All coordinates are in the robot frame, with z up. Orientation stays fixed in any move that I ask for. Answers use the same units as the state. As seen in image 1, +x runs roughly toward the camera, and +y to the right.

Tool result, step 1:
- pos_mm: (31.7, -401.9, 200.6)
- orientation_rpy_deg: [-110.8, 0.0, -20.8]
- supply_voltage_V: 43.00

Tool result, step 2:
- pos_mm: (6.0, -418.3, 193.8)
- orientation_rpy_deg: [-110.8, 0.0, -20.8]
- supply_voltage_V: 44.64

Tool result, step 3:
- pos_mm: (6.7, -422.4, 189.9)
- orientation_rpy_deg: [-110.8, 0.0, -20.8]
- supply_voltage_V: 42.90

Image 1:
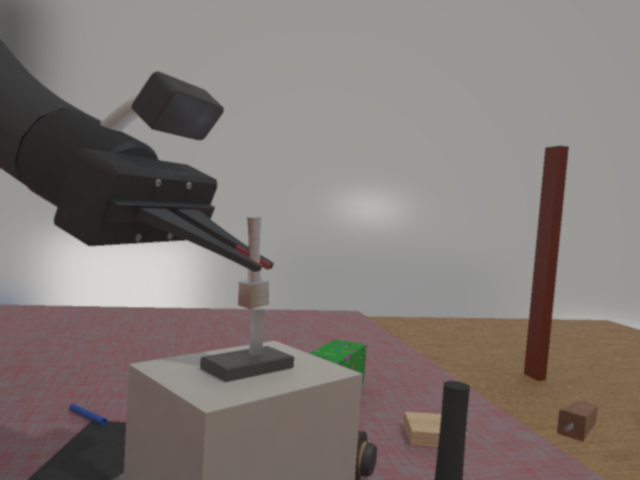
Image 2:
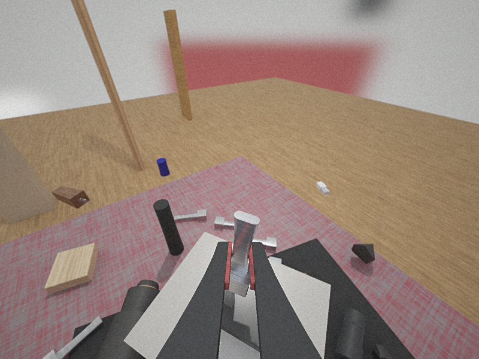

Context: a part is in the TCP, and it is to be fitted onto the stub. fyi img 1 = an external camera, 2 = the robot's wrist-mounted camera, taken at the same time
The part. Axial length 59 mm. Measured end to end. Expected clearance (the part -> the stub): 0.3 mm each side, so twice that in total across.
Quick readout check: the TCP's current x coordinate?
6.7 mm

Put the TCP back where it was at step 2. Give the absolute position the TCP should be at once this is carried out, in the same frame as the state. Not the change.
(6.0, -418.3, 193.8)

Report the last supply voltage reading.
42.90 V
